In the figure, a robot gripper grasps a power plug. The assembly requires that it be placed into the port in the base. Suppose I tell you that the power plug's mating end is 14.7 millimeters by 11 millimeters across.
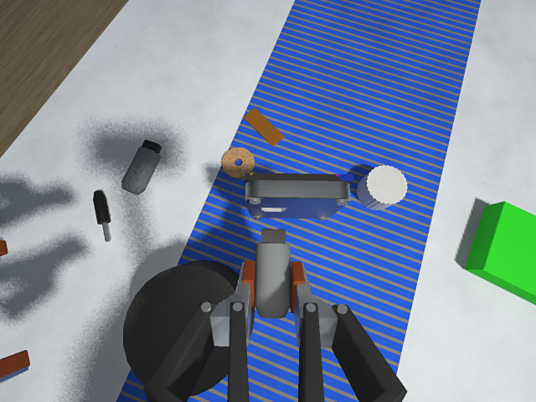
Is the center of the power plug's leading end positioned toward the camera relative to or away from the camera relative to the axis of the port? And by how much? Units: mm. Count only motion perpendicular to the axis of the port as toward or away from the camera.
Can't tell exactly from this view: somewhere between 11.0 mm toward and 2.0 mm away. A closer look or another angle would help.
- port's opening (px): (273, 209)
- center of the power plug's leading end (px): (273, 230)
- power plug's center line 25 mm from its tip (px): (272, 271)
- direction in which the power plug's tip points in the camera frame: [0.01, -0.97, 0.24]
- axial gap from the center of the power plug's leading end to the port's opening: 13.0 mm
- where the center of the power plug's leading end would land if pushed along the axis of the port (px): (273, 209)
